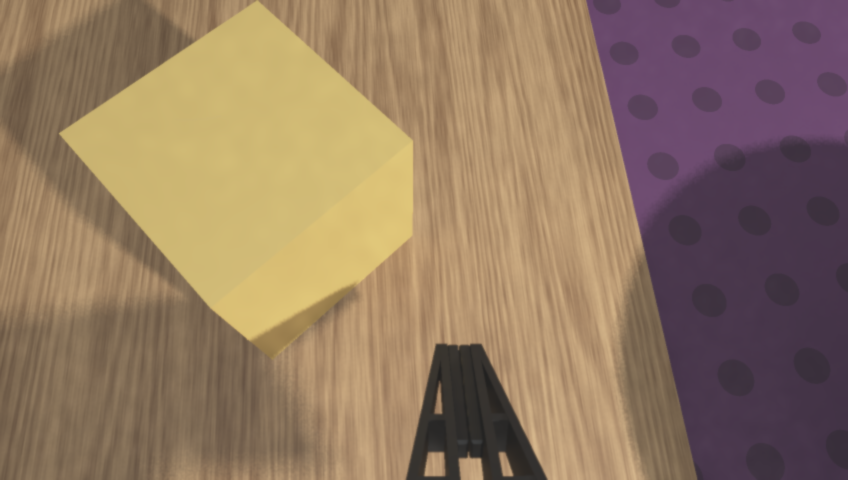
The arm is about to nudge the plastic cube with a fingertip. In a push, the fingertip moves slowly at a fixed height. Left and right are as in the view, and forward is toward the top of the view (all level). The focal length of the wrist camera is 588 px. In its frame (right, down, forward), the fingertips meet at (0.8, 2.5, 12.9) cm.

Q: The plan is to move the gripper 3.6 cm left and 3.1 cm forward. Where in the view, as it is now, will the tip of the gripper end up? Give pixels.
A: (303, 222)

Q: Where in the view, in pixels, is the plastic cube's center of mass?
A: (265, 192)

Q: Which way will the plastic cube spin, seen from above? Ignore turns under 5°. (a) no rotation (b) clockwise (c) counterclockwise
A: a

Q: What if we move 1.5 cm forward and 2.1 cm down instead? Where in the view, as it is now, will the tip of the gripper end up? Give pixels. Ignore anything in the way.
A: (451, 312)

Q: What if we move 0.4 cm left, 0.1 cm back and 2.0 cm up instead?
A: (443, 337)

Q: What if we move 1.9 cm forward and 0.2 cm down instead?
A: (455, 270)

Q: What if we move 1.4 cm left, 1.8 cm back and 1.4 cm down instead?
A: (395, 441)

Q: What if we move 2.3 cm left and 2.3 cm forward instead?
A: (356, 253)

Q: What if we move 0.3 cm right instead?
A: (470, 351)

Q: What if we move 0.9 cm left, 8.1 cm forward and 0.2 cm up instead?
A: (416, 48)
